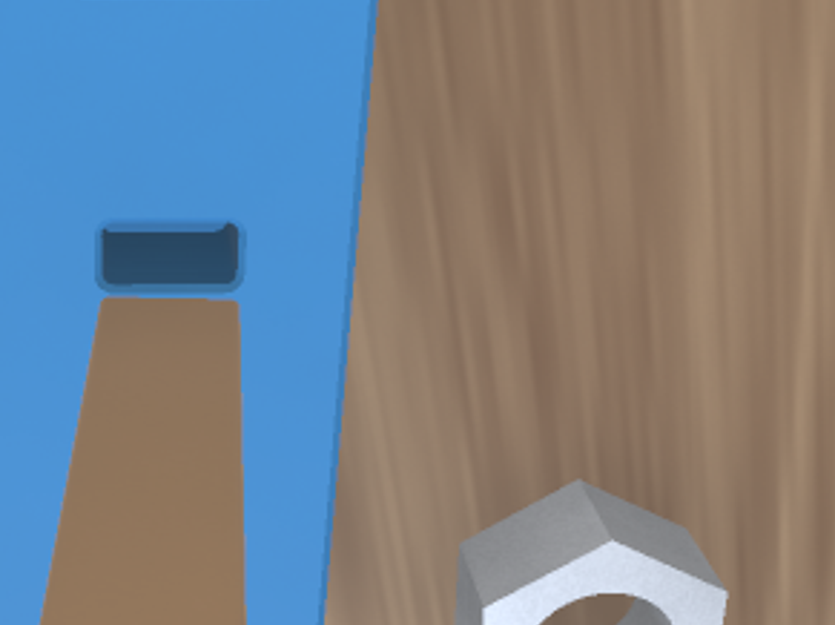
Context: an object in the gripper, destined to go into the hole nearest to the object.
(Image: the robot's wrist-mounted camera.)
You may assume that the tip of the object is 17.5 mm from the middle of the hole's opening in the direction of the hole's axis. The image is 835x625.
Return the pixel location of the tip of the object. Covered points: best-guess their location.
(169, 324)
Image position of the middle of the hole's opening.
(169, 256)
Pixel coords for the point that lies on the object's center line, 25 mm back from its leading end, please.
(162, 410)
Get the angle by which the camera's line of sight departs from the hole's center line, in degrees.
20°
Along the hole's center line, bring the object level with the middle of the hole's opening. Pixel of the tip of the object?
(164, 274)
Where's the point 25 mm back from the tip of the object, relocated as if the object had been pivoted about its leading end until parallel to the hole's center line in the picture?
(177, 410)
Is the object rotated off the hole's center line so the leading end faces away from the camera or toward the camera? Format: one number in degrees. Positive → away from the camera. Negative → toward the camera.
1
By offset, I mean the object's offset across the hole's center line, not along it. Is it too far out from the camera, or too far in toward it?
Too far out from the camera, 2.6 mm.
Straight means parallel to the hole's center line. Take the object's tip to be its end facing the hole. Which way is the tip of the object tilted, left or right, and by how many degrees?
Right, 4 degrees
